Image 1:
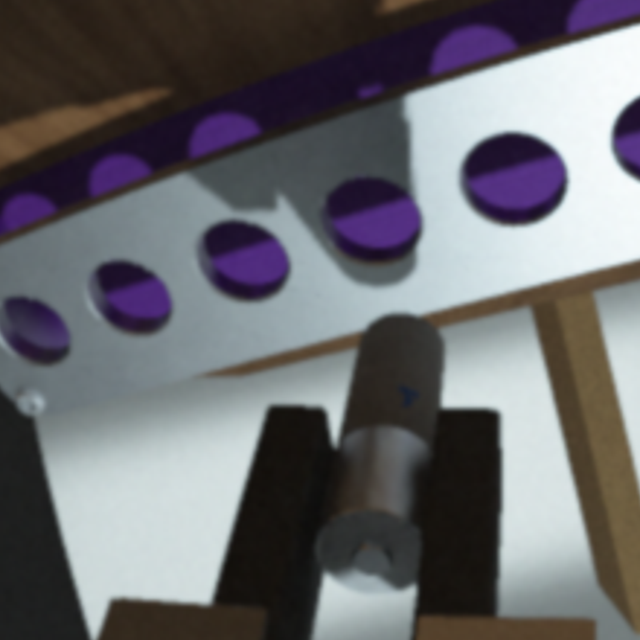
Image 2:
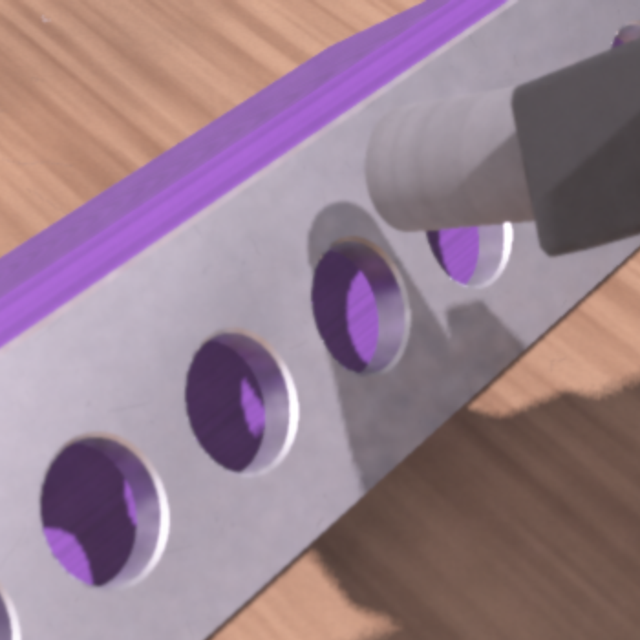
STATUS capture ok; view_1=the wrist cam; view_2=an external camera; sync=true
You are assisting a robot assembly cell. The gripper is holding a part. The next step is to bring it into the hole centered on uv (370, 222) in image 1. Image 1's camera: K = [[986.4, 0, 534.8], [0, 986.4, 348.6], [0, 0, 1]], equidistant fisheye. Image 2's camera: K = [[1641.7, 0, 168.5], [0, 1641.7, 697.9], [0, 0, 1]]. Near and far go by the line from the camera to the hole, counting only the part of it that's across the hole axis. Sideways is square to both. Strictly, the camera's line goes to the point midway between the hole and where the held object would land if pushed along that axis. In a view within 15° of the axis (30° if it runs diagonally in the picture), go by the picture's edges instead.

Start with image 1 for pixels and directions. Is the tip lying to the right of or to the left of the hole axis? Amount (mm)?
right, 9.8 mm

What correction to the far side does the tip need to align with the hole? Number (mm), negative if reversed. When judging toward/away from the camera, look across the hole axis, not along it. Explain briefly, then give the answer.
Image 1: tip at (402, 350), hole at (370, 222)
Image 2: tip at (405, 169), hole at (362, 306)
Let g be the gap along the axis, d the offset away from image 1's camera, and s the offset to the right in image 1
s ≈ 9.8 mm
In image 1 it looks 18.6 mm out along the axis: 0.55 g + 0.83 d - 0.04 s = 18.6
In image 2 it looks -13.8 mm across the axis (down is positive): -0.95 d - 0.31 s = -13.8
Solving: g = 17.4 mm, d = 11.3 mm
Final answer: -11.3

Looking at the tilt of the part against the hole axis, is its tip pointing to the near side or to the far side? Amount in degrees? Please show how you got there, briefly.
If it were straight, the part would be seen about 40° from end-on
It's seen about 30° from end-on
Its tail end leans 40 - 30 = 10° to the near side, so its tip points to the far side
Final answer: far side, 10 degrees
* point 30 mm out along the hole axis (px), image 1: (340, 332)
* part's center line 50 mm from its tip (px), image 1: (372, 555)
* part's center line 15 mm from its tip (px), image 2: (504, 157)
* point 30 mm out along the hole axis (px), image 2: (547, 252)
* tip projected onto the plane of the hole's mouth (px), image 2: (303, 207)
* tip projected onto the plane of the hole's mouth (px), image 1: (413, 287)
